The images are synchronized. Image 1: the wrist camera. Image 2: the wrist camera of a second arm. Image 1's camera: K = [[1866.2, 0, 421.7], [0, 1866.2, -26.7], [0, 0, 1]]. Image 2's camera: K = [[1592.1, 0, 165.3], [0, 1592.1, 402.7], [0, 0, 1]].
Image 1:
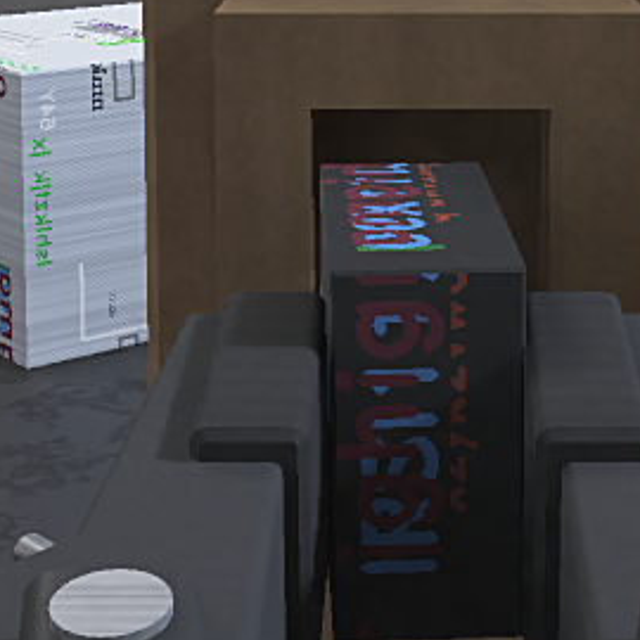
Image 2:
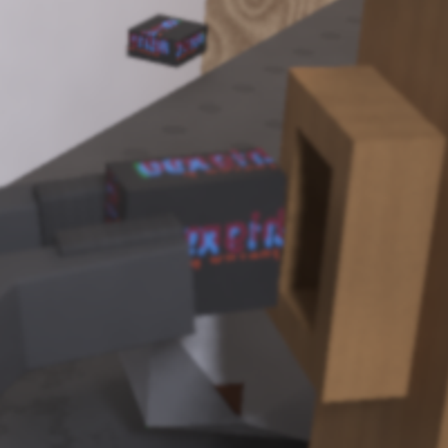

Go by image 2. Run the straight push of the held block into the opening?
No. Tilt the held block's back end 4° up in the image and 3° farther from the camera, pivoting on its leading end. Then slide it straight in.
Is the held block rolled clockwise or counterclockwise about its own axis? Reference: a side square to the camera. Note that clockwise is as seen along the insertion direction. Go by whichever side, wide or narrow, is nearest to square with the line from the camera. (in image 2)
clockwise
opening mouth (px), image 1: [430, 301]
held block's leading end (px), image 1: [399, 317]
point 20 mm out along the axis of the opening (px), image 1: [432, 403]
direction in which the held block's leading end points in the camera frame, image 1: [-0.08, -0.14, 0.99]
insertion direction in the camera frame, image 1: [0.00, -0.11, 0.99]
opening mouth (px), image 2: [305, 233]
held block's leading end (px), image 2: [269, 227]
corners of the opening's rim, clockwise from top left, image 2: [297, 126], [333, 168], [313, 340], [280, 290]
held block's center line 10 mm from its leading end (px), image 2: [202, 234]
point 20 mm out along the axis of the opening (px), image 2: [167, 240]
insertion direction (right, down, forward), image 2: [0.97, -0.07, 0.23]
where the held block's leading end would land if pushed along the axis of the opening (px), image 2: [301, 225]
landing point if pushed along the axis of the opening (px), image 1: [400, 296]
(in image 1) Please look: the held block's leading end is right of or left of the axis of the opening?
left
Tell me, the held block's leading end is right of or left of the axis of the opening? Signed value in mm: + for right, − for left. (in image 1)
-2.0
